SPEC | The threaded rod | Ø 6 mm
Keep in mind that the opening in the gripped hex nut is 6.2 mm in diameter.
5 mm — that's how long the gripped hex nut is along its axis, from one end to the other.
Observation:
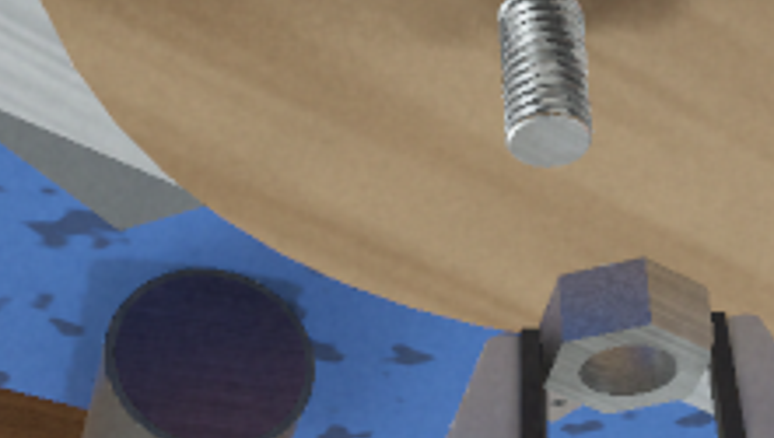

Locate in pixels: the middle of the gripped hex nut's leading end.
(622, 301)
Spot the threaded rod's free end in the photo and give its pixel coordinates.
(549, 143)
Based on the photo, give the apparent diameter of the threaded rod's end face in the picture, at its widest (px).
86 px
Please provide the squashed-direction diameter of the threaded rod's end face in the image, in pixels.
52 px
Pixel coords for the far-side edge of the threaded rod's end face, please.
(552, 168)
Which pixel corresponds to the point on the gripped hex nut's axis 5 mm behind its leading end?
(628, 369)
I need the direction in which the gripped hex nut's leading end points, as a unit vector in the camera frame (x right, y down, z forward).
[-0.08, -0.88, 0.47]
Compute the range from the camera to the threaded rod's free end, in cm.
13.6 cm
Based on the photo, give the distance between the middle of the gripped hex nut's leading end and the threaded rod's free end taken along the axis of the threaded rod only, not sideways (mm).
14 mm
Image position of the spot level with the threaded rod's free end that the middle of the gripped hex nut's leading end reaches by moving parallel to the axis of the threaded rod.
(607, 128)
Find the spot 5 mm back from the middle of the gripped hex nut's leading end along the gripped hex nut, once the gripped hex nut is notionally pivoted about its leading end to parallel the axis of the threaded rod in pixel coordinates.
(628, 369)
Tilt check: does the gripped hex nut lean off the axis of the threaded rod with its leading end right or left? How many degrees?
0 degrees
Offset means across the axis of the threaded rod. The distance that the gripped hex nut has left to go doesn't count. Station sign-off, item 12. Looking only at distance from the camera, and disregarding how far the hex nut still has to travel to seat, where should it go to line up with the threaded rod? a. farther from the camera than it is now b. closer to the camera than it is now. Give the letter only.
a
